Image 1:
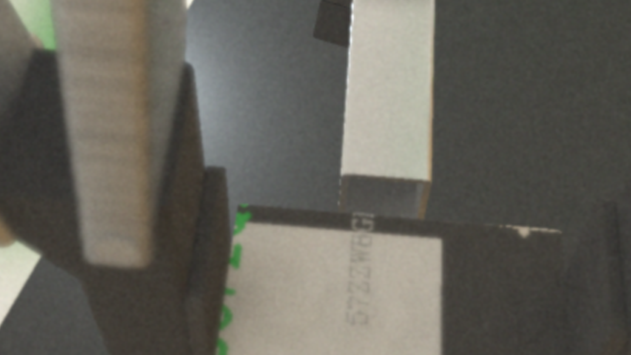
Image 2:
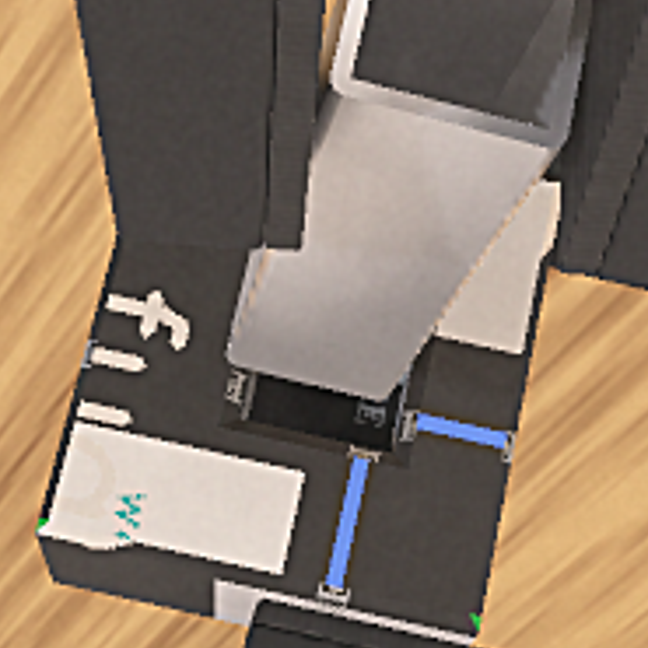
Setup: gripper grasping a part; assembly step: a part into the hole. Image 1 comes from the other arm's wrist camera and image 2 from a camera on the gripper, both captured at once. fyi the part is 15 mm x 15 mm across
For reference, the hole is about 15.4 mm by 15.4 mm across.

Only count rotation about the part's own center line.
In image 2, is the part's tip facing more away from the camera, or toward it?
Away
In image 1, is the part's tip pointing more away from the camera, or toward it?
Toward
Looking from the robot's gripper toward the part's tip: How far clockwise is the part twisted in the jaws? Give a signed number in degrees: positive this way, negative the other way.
8.1
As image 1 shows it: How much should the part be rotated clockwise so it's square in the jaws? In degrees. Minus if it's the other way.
8.1
